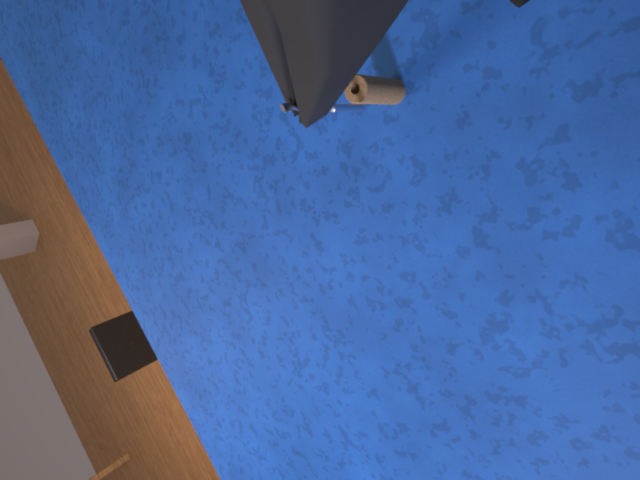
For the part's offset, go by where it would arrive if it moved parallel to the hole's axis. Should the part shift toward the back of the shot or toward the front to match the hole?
Toward the back

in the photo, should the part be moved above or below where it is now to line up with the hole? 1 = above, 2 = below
1

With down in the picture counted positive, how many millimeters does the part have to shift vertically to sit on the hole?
-7 mm

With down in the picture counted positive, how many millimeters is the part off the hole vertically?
7 mm
